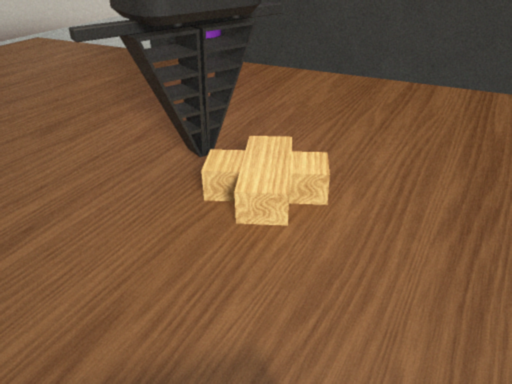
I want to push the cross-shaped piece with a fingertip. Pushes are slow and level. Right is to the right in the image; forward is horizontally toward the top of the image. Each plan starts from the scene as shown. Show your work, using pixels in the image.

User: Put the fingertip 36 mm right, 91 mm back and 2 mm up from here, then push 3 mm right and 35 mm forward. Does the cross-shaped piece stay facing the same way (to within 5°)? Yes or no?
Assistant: Center of mass: [266, 176]
Path: [256, 232] to [263, 192]
The line of the push goes through the center of mass.
That leaves almost no lever to turn it.
Answer: Yes

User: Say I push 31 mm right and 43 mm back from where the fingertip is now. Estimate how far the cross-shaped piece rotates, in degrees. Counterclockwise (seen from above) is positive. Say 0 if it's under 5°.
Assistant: Center of mass: [266, 176]
Path: [200, 151] to [247, 183]
Looking along the push, its line passes 16 mm right of the center of mass.
Pushing on the right turns it counterclockwise.
Answer: 39

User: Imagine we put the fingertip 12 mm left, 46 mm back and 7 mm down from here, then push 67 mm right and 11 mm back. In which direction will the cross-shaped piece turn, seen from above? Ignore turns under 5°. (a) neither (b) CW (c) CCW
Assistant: Center of mass: [266, 176]
Path: [170, 198] to [292, 207]
Looking along the push, its line passes 24 mm right of the center of mass.
Pushing on the right turns it counterclockwise.
Answer: c

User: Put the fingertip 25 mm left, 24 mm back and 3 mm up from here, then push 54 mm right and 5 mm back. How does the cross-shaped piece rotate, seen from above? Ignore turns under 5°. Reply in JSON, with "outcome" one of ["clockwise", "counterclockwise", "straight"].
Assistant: Center of mass: [266, 176]
Path: [152, 165] to [244, 168]
The line of the push goes through the center of mass.
That leaves almost no lever to turn it.
Answer: {"outcome": "straight"}

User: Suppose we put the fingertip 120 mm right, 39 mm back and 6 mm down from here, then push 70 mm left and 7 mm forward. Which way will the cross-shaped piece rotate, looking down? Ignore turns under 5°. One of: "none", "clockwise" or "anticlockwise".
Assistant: Center of mass: [266, 176]
Path: [405, 187] to [280, 183]
Looking along the push, its line passes 1 mm left of the center of mass.
That leaves almost no lever to turn it.
Answer: none

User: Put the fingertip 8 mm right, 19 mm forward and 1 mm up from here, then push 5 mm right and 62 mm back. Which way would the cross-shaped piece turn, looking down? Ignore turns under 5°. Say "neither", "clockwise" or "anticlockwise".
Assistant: Center of mass: [266, 176]
Path: [215, 136] to [215, 182]
Looking along the push, its line passes 29 mm right of the center of mass.
Pushing on the right turns it counterclockwise.
Answer: anticlockwise
